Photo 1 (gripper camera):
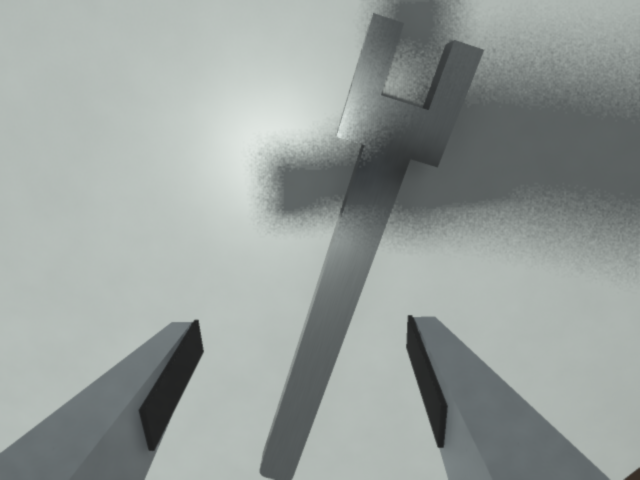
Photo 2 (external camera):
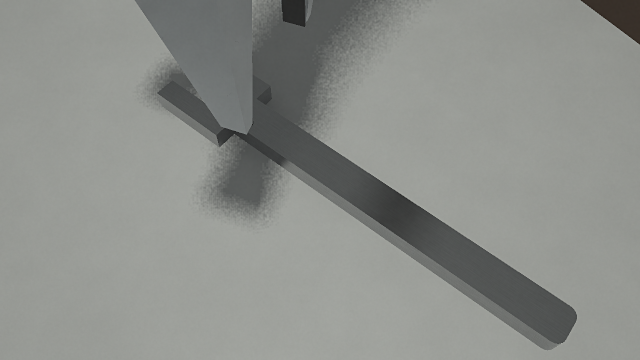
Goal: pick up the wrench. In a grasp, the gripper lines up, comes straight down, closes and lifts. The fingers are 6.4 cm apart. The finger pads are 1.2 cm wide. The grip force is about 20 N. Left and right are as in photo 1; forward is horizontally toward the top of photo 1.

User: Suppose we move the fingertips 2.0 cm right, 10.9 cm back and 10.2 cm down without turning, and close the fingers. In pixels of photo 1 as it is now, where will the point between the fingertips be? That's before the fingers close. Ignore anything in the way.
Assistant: [346, 387]

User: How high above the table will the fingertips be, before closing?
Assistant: 1.0 cm

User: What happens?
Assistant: A finger hits the wrench on the way in.

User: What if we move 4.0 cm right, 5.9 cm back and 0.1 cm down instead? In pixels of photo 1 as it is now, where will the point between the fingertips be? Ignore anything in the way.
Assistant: [416, 472]

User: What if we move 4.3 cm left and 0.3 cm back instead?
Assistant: [166, 340]

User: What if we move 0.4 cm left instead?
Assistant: [291, 333]

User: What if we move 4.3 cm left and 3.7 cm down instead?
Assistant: [203, 280]

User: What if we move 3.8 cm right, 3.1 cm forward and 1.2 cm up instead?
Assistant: [447, 256]

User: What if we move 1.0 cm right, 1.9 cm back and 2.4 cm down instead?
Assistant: [333, 341]

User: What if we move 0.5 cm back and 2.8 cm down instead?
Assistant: [308, 303]

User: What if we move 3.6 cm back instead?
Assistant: [304, 424]
